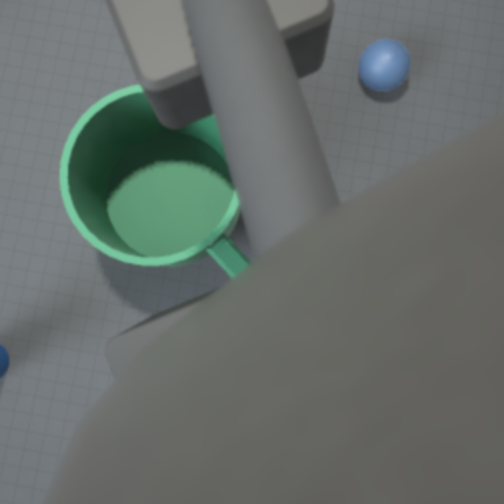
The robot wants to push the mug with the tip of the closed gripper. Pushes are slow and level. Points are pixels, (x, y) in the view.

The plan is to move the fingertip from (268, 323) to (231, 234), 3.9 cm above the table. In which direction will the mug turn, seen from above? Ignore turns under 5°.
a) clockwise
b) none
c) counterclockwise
c
